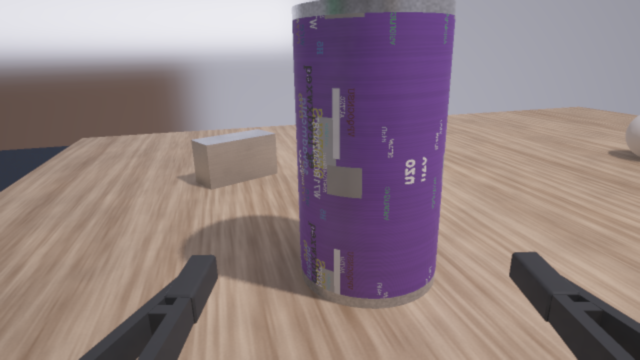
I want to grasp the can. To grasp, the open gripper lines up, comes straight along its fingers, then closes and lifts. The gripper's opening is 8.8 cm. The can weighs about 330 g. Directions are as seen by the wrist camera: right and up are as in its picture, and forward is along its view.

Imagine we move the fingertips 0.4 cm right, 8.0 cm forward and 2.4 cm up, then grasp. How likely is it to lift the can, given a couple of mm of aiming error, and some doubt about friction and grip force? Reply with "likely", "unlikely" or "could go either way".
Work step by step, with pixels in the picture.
Open fingertips: (265, 185) and (441, 183)
Their height above the table: 4.1 cm
Way in: clear.
The fingers overlap it by 4.5 cm from their tips.
Width at the pads: 6.5 cm
Once gripped, the pads press on it head-on.
Weight: about 330 g
Center of mass: (369, 151)
The pads can hold that.
Answer: likely

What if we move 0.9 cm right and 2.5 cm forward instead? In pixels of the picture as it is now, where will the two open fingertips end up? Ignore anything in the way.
(260, 252) and (503, 250)

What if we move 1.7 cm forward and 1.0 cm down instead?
(229, 285) and (486, 283)

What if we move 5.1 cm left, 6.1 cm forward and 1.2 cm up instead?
(139, 212) and (331, 209)

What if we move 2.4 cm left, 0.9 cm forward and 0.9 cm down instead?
(150, 288) and (421, 286)

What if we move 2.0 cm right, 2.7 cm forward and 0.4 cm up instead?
(289, 239) and (528, 236)

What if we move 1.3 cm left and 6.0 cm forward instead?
(222, 238) and (417, 236)

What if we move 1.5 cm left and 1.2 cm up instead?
(167, 228) and (459, 225)

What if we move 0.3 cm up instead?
(217, 258) and (509, 256)
